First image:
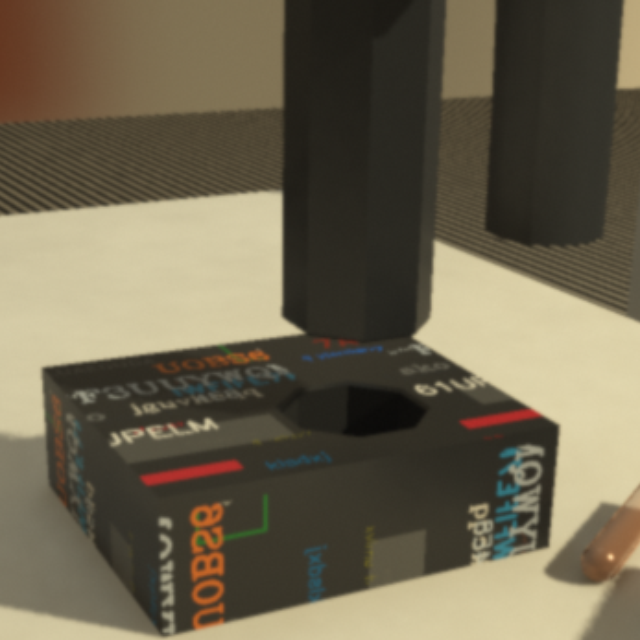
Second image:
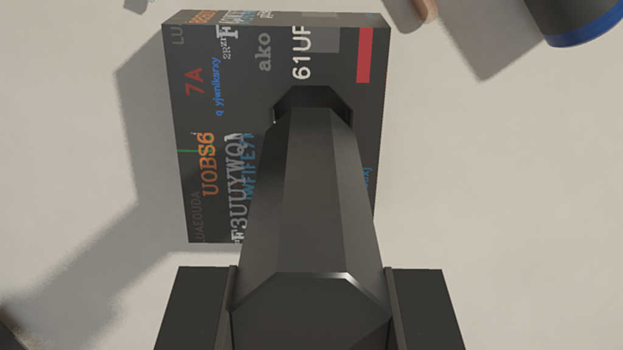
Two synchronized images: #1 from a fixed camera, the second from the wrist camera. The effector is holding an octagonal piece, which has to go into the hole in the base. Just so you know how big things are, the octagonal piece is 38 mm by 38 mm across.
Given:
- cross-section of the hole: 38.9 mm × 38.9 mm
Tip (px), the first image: (356,320)
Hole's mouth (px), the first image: (353,407)
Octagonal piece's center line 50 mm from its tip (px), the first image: (362,137)
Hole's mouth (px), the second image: (310,126)
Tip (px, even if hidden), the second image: (310,148)
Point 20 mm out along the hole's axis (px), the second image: (310,143)
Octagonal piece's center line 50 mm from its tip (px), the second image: (310,209)
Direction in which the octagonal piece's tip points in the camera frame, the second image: [0.00, -0.47, 0.88]
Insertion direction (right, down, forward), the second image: [0.00, -0.47, 0.88]
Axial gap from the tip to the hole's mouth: 0.026 m
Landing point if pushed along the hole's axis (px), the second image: (309,125)
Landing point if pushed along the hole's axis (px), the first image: (354,407)
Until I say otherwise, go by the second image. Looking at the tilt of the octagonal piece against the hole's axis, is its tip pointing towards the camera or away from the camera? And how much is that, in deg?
0°
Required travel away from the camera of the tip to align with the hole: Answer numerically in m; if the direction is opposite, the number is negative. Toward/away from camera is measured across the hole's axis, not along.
0.000
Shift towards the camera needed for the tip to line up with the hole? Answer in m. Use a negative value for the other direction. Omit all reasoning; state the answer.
0.000
